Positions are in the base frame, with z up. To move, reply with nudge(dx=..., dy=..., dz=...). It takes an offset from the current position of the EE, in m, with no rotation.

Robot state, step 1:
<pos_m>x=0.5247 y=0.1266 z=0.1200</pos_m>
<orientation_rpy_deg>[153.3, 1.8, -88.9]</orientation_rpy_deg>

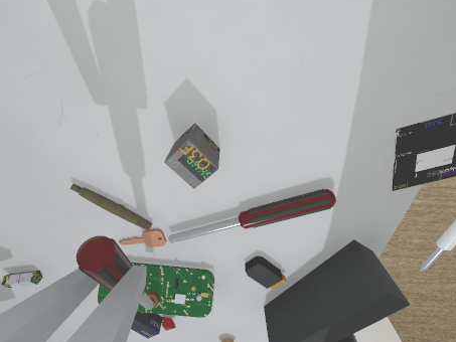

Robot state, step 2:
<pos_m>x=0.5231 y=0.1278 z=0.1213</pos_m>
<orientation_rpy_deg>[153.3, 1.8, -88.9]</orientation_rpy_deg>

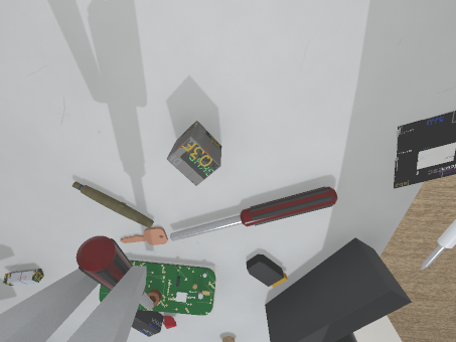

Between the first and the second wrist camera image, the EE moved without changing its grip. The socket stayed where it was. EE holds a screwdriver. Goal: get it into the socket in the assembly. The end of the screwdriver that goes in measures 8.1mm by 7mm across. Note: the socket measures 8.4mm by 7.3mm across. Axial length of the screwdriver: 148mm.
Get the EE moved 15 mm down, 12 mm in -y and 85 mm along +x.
nudge(dx=0.0850, dy=-0.0120, dz=-0.0150)
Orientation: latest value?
[153.3, 1.8, -88.9]
